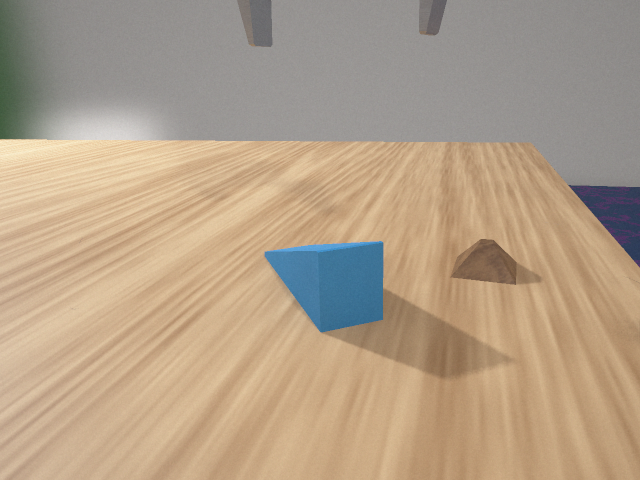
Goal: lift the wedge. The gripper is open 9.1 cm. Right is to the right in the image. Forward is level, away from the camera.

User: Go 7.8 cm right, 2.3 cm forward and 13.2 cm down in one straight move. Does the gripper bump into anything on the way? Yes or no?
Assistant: Yes
